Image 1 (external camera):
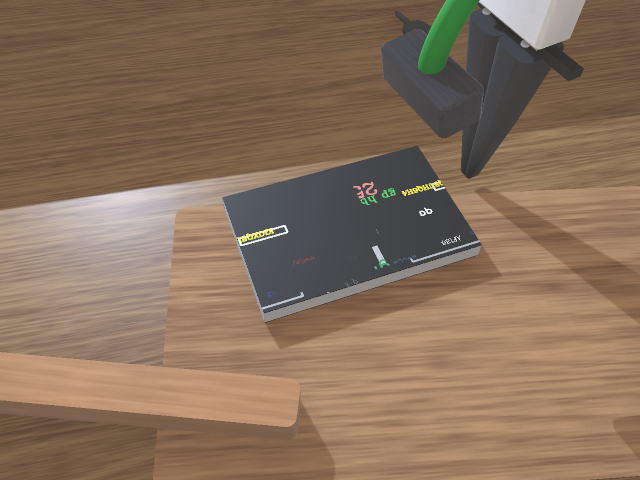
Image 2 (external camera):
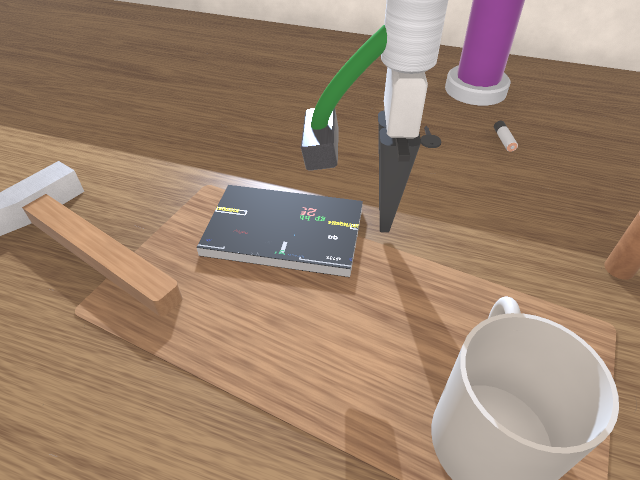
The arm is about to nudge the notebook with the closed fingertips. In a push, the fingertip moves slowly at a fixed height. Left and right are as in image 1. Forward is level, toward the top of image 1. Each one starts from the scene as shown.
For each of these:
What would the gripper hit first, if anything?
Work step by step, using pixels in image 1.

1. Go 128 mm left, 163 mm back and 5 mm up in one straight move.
Path of the gripper's tip: (469, 174) to (287, 379)
Height above the table: 7 mm to 12 mm
After 25 mm, a finger hits the notebook at (443, 187).
Answer: The notebook

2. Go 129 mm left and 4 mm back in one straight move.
Path of the gripper's tip: (469, 174) to (292, 176)
Height above the table: 7 mm to 7 mm
After 22 mm, a finger hits the notebook at (431, 167).
Answer: The notebook
